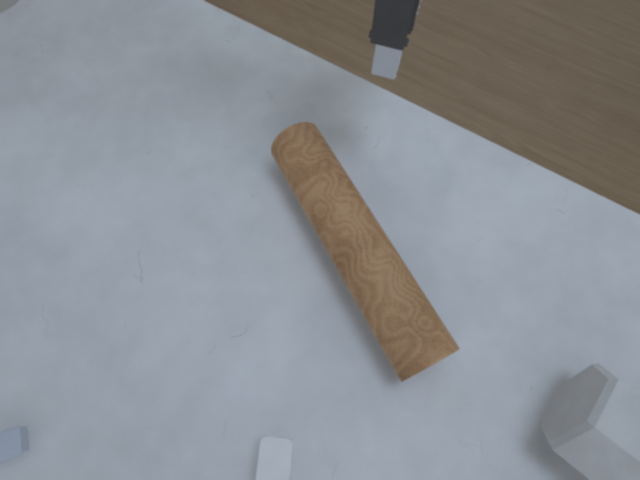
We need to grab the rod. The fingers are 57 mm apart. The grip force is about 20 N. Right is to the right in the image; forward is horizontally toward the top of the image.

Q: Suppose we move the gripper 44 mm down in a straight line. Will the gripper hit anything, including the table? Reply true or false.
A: false
